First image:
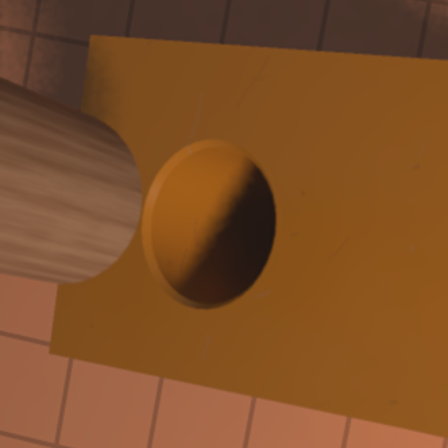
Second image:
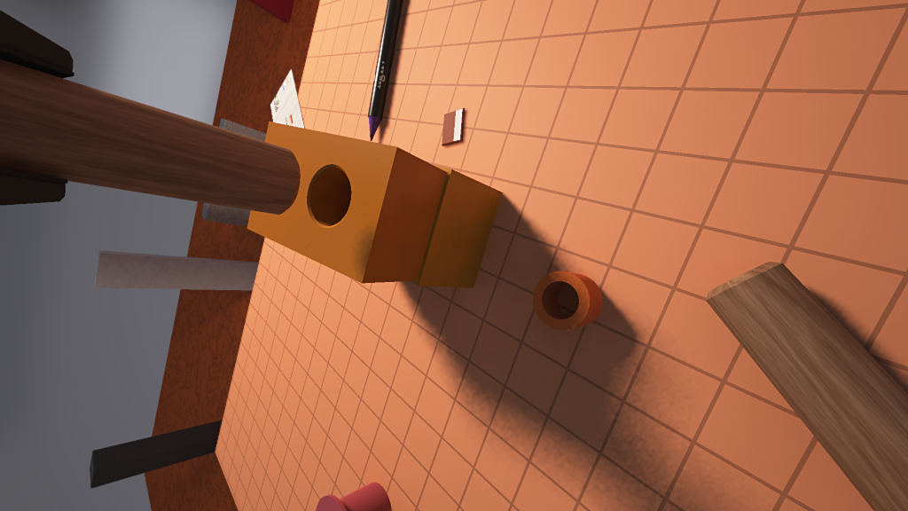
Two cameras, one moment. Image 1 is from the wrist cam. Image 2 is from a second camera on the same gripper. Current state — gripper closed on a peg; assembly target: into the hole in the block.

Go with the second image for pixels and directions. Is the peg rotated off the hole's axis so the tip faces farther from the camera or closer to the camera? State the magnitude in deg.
11 degrees closer
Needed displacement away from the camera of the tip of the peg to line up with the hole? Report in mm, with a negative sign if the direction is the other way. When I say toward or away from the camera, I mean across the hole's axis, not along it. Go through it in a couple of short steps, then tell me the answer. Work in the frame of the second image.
The second image: tip at (287, 183), hole at (328, 196)
The first image: tip at (74, 200), hole at (207, 224)
Let g be the gap along the axis, d the offset away from the second image's camera, and s the offset downward in the second image
s ≈ -1.1 mm
In the second image it looks 13.7 mm out along the axis: 0.77 g + 0.64 d = 13.7
In the first image it looks 15.8 mm out along the axis: 0.71 g - 0.7 d + 0.1 s = 15.8
Solving: g = 19.9 mm, d = -2.5 mm
=> +2.5
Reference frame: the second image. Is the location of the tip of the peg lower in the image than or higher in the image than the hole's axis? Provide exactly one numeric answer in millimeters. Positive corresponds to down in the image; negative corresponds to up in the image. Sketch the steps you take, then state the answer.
Tip at (287, 183), hole at (328, 196)
Gap along the axis ≈ 19.9 mm
Pushed straight in, it lands at (332, 194)
Its miss has a component of 2.8 px up in the image
Scale that way ≈ 2.53 px/mm
Offset = 2.8 / 2.53 = 1.1 mm
=> -1.1
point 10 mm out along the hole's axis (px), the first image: (152, 210)
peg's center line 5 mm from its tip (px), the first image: (44, 192)
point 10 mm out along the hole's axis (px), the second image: (306, 191)
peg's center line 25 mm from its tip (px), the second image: (200, 162)
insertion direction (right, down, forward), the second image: [0.49, 0.02, 0.87]
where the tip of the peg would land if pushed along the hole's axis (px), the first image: (193, 230)
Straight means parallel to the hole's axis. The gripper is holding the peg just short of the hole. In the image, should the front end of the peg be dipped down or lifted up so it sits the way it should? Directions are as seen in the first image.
up
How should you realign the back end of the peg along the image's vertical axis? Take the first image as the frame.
Tilt it down
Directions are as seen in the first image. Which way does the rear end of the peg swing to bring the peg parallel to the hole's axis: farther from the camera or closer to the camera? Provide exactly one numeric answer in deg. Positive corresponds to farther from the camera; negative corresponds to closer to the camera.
+10
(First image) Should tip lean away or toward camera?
toward
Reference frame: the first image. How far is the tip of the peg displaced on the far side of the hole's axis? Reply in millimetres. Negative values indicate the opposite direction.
+2.3
